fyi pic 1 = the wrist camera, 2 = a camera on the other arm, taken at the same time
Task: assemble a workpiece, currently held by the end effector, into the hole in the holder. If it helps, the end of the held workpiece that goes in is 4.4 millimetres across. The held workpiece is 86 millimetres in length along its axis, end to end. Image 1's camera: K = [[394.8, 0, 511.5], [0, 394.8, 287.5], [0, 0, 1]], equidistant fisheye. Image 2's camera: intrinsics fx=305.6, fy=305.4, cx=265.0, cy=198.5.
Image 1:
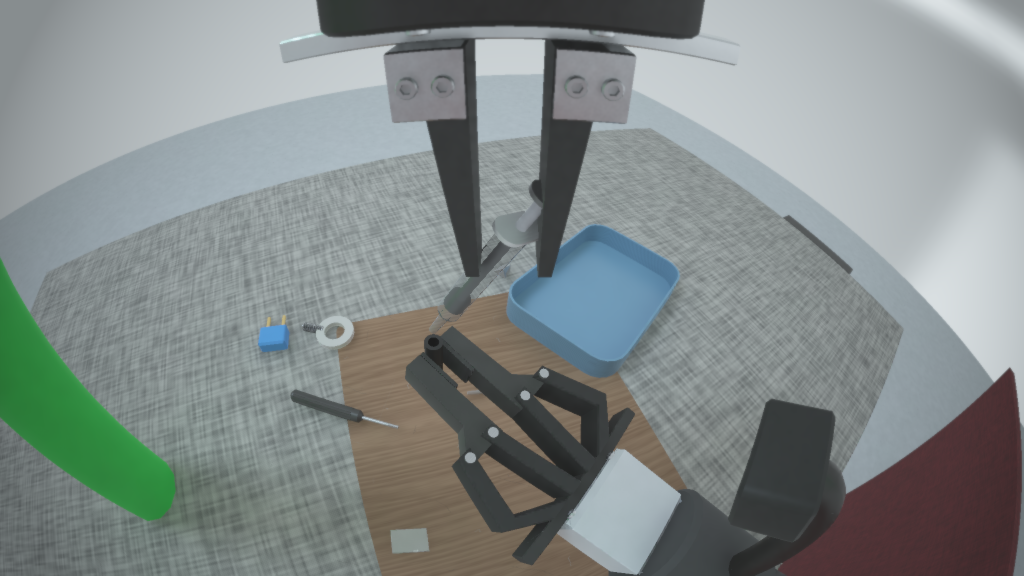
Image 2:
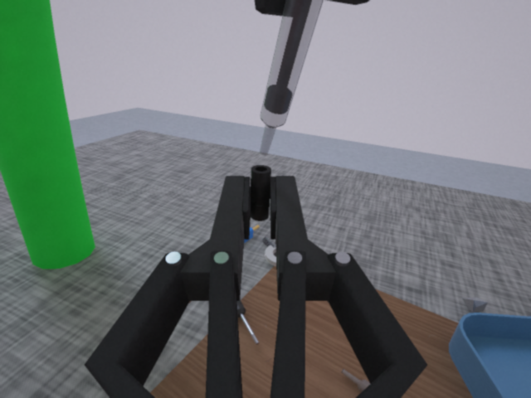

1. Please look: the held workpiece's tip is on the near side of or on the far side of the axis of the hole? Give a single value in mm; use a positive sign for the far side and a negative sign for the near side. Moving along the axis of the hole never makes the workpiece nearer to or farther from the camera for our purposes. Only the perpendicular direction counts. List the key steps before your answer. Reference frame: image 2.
Image 2: tip at (263, 152), hole at (261, 168)
Image 1: tip at (432, 330), hole at (433, 342)
Let g be the gap along the axis, d the offset away from image 2's camera, and s the offset to the right in image 2
s ≈ 0.9 mm
In image 2 it looks 6.9 mm out along the axis: 0.91 g + 0.41 d = 6.9
In image 1 it looks -0.2 mm across the axis (right is positive): -0.71 d + 0.71 s = -0.2
Solving: g = 7.1 mm, d = 1.2 mm
So: 1.2

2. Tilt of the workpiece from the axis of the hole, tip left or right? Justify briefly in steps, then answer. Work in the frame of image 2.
Tip at (263, 152)
50 mm back along its center line: (297, 26)
If it were straight, that would be at (268, 11)
The difference has a component of 26.9 px right
At about 3.21 px/mm, that's 26.9 / 3.21 = 8.4 mm
Its rear end leans asin(8.4 / 50) = 10° that way, so its tip points left
So: left

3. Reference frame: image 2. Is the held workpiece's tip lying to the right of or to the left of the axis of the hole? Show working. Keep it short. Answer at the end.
Tip at (263, 152), hole at (261, 168)
Gap along the axis ≈ 7.0 mm
Pushed straight in, it lands at (263, 167)
Its miss has a component of 2.0 px right
Scale that way ≈ 2.36 px/mm
Offset = 2.0 / 2.36 = 0.8 mm
So: right

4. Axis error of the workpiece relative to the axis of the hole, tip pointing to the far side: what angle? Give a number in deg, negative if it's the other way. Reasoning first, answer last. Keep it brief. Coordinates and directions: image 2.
If it were straight, the workpiece would be seen about 69° from end-on
It's seen about 48° from end-on
Its rear end leans 69 - 48 = 21° to the near side, so its tip points to the far side
So: 21
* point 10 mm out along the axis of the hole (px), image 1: (433, 328)
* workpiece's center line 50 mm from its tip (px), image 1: (487, 265)
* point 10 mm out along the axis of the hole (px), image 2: (261, 146)
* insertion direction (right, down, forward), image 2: [-0.04, 0.87, 0.50]
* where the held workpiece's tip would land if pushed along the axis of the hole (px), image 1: (433, 339)
